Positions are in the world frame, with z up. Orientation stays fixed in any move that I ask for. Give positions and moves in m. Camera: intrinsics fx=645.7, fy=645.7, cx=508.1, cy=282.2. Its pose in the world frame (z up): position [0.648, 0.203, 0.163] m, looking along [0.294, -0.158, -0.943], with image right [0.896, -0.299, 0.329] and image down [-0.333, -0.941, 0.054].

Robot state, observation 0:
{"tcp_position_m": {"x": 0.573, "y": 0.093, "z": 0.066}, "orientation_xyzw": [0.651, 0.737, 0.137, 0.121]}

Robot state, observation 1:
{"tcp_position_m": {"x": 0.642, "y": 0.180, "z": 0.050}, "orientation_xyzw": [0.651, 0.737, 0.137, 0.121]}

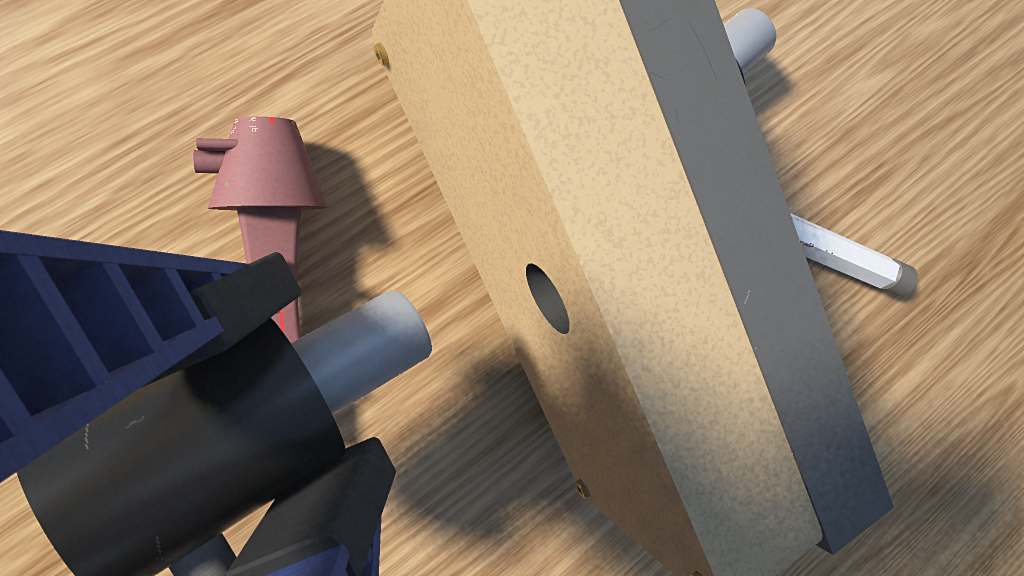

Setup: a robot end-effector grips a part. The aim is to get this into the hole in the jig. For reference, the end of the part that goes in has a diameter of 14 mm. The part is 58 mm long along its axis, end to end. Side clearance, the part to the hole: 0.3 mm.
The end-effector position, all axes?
{"x": 0.642, "y": 0.180, "z": 0.050}
